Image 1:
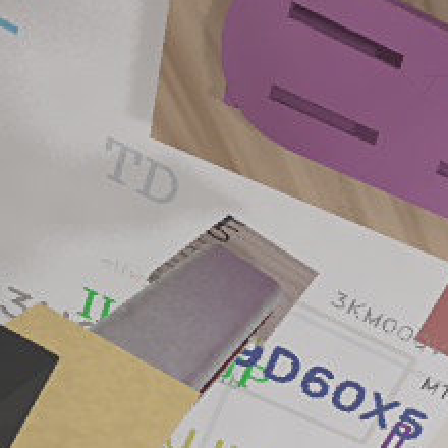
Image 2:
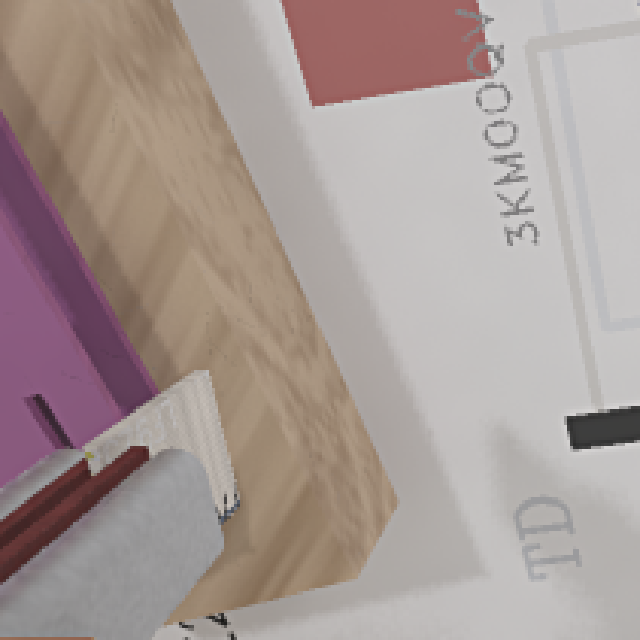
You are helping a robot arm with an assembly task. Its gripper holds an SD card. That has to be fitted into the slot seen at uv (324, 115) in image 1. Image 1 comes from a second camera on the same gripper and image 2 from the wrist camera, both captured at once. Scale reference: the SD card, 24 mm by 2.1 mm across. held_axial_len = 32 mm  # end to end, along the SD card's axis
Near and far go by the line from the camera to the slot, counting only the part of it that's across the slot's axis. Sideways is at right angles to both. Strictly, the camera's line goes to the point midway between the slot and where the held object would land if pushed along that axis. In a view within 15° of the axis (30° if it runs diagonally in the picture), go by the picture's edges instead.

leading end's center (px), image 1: (273, 247)
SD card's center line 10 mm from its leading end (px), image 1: (255, 264)
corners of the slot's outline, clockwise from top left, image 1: (271, 83), (379, 132), (374, 145), (268, 98)
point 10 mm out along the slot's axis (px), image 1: (308, 124)
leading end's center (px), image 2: (219, 439)
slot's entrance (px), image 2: (72, 460)
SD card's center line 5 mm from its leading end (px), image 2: (205, 451)
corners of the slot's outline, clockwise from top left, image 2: (22, 398), (40, 393), (119, 518), (102, 523)
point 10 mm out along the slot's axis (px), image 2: (38, 485)
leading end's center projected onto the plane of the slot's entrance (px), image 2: (242, 418)
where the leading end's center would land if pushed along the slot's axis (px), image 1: (288, 232)

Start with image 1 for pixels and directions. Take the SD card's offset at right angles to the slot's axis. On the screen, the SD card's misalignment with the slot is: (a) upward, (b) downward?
(b) downward

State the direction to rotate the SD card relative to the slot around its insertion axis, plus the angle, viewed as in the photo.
counterclockwise, 15°

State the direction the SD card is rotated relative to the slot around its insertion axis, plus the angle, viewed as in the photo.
clockwise, 15°
